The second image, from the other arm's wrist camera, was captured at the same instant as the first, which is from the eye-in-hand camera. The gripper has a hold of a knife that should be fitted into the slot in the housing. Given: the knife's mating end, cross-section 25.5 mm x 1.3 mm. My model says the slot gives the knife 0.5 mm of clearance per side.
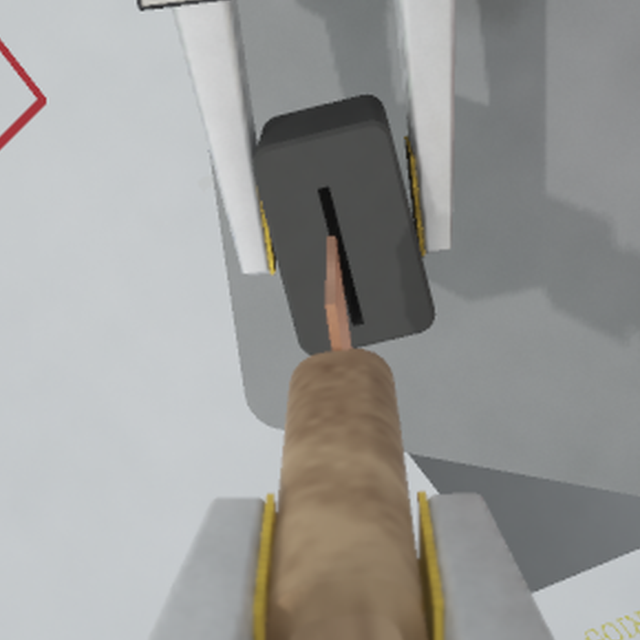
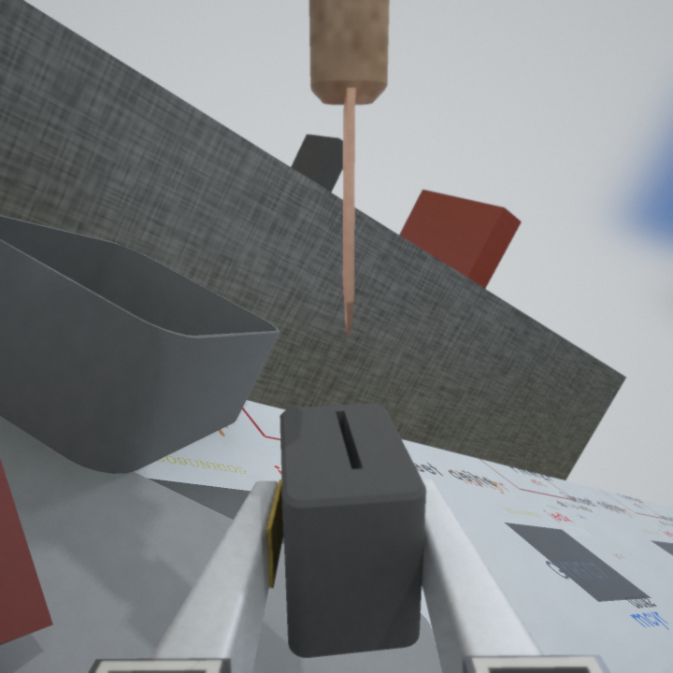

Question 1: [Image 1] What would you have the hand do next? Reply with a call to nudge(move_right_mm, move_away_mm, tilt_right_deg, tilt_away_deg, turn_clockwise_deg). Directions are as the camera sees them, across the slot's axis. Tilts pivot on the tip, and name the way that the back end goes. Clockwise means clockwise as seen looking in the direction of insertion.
nudge(0.0, -0.3, 0, 0, -6)

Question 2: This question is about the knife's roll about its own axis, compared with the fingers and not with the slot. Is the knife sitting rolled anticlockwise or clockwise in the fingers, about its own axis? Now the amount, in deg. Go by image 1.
Anticlockwise, 7 degrees

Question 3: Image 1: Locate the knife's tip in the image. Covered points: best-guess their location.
[342, 299]

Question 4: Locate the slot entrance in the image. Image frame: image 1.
[340, 256]

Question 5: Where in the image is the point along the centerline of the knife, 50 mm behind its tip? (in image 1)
[344, 427]

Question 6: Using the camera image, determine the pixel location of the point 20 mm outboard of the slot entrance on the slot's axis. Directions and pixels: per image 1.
[342, 290]

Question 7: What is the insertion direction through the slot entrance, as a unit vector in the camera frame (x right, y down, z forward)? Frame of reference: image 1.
[0.00, -0.16, 0.99]

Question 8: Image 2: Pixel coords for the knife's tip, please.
[347, 327]

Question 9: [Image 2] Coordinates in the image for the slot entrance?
[347, 436]

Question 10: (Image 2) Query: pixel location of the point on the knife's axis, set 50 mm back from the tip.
[348, 47]

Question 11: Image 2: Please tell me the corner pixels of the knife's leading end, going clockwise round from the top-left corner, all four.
[345, 319], [348, 319], [350, 336], [347, 336]

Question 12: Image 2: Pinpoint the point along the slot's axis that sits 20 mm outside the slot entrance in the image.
[347, 346]

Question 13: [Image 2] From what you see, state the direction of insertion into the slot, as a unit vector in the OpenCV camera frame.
[0.01, 0.96, 0.28]

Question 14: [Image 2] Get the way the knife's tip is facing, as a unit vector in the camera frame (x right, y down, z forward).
[0.00, 0.96, 0.28]

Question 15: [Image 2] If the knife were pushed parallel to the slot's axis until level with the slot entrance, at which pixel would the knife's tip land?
[347, 436]

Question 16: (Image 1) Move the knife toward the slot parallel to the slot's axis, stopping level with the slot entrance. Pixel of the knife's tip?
[341, 258]
